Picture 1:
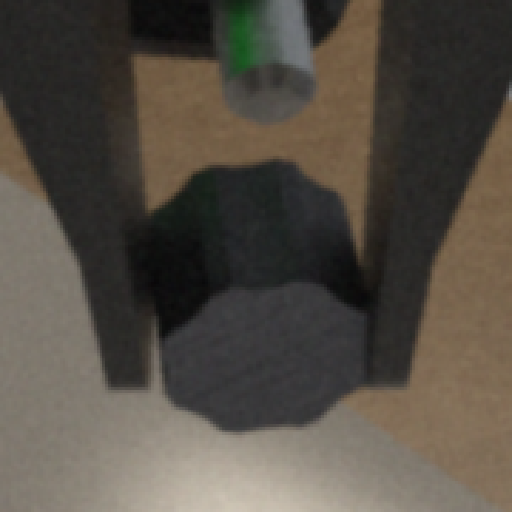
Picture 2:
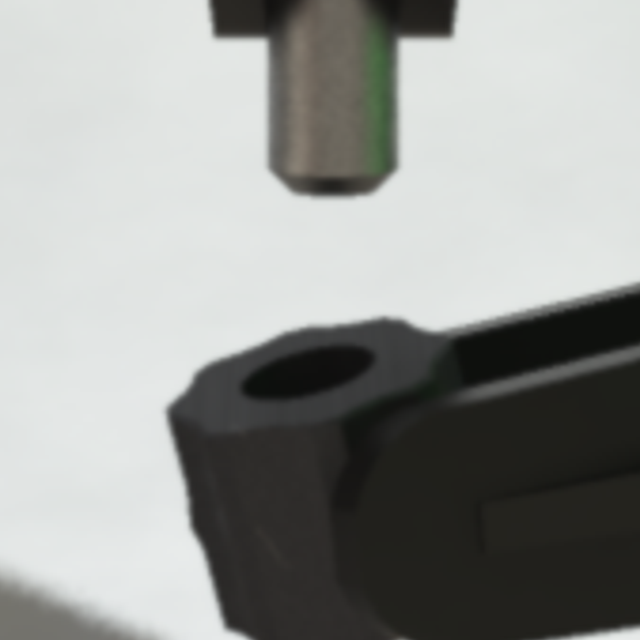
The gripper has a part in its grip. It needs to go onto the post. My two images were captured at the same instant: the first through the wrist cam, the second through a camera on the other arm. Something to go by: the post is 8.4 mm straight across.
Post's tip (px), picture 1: (271, 107)
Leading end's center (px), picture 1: (246, 236)
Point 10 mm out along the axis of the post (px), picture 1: (285, 203)
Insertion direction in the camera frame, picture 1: [-0.12, -0.92, 0.38]
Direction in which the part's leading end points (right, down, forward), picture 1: [-0.14, -0.78, 0.61]
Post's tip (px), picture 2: (333, 192)
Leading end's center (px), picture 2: (307, 372)
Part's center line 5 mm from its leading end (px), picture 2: (326, 444)
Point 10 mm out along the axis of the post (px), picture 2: (333, 345)
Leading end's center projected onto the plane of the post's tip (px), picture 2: (307, 201)
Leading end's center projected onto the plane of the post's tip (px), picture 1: (232, 134)
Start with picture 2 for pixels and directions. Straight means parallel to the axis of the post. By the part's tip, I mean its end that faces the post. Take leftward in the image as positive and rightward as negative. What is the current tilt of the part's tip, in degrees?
13.3°
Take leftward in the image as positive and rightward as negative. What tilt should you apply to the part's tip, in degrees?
-13.3°
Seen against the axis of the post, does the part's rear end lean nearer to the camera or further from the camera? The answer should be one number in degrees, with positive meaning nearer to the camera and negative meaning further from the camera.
-8.2
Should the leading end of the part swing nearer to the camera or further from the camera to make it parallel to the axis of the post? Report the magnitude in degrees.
8.2° further
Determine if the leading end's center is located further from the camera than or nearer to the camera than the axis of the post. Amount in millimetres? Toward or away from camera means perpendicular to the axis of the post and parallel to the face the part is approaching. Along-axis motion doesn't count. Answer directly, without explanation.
4.8 mm nearer
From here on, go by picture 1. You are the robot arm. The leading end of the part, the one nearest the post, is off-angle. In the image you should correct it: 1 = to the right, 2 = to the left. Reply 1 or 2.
1
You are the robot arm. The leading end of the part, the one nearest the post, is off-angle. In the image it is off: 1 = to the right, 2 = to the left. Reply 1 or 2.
2
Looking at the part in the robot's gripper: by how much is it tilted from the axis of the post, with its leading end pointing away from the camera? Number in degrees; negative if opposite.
15.4
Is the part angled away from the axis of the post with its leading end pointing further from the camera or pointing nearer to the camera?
Further
